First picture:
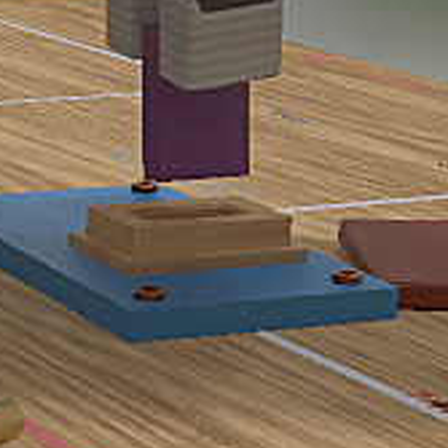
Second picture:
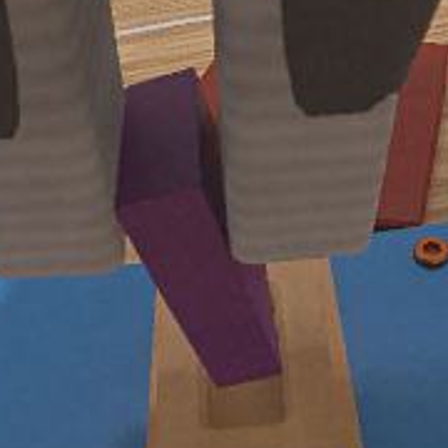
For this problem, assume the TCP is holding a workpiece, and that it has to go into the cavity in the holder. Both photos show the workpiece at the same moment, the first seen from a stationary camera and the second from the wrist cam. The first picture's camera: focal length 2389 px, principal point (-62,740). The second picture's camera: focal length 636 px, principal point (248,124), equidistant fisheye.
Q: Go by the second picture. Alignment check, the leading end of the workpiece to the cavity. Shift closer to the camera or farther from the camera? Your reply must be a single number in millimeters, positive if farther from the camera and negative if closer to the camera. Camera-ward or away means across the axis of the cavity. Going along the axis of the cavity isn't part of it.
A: -0.4
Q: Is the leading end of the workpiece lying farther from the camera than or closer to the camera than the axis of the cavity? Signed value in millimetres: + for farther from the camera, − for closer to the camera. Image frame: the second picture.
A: 0.4
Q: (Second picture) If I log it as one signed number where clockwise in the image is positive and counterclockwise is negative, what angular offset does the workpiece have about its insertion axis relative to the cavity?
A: -3°
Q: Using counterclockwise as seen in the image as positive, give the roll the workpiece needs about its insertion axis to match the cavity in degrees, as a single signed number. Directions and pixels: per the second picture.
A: -3
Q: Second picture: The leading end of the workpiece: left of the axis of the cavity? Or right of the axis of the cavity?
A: Right
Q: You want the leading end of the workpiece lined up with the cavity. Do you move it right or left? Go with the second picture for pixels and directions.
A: Left
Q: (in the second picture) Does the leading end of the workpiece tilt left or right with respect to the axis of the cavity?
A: Right
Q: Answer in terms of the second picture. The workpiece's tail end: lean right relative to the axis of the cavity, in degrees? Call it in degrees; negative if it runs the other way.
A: -7
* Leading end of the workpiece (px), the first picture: (196,178)
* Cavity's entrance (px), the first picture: (188,211)
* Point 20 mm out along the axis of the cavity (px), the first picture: (196,77)
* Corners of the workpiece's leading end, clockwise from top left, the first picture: (141,180), (229,173), (250,175), (161,182)
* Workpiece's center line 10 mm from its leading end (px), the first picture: (195,109)
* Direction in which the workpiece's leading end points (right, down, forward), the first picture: [0.04, 0.95, 0.30]
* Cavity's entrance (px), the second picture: (241,350)
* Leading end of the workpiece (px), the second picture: (241,315)
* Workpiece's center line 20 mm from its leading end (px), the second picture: (169,156)
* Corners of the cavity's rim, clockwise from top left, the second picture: (205,292), (272,284), (285,418), (205,426)
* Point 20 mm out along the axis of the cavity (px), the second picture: (205,206)
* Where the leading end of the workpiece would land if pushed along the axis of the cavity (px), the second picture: (249,345)
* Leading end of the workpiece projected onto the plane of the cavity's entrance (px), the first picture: (194,212)
